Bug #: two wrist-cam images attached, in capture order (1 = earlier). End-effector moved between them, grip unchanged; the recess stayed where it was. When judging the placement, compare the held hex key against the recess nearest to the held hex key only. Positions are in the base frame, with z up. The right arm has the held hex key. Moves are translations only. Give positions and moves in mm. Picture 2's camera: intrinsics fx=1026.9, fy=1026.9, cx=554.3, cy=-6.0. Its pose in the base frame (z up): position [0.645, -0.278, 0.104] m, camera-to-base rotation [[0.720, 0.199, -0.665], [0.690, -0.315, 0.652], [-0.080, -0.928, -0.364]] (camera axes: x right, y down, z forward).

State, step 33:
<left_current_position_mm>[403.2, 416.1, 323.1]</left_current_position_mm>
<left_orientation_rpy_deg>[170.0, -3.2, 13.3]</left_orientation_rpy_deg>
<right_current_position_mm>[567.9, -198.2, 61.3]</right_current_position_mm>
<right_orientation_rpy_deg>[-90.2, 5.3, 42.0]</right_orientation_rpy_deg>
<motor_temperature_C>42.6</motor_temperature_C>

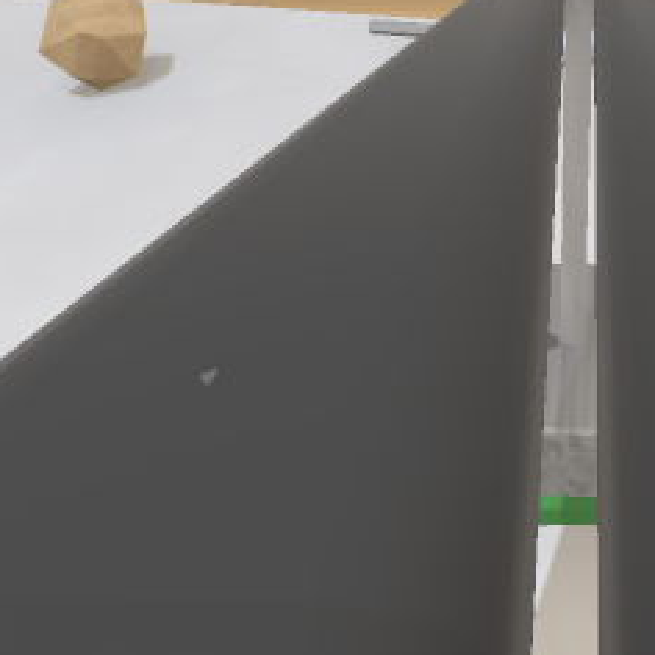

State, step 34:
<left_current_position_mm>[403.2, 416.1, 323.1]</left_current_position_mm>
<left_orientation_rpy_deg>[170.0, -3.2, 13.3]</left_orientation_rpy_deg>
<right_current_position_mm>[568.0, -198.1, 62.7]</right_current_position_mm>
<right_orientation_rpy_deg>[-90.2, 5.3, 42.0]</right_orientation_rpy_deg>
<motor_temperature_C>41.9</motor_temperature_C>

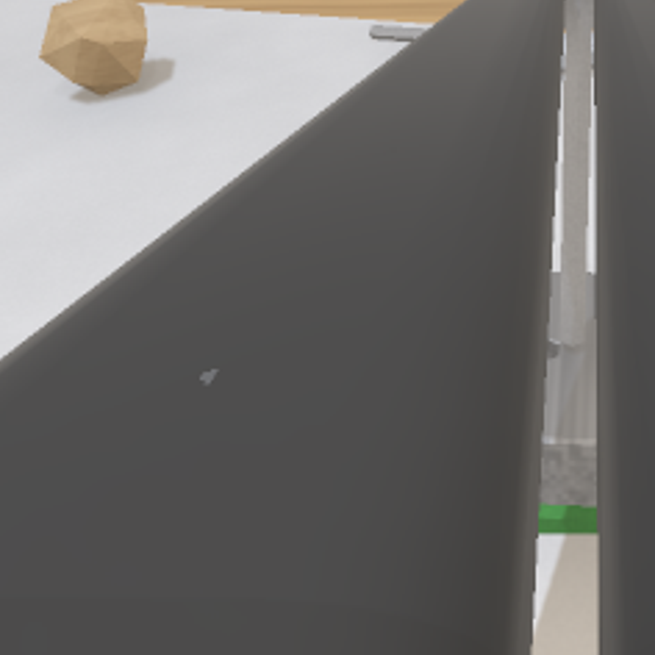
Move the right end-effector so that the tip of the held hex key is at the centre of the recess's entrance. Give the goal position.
[565.4, -200.7, 61.4]

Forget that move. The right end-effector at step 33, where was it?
[567.9, -198.2, 61.3]

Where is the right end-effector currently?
[568.0, -198.1, 62.7]
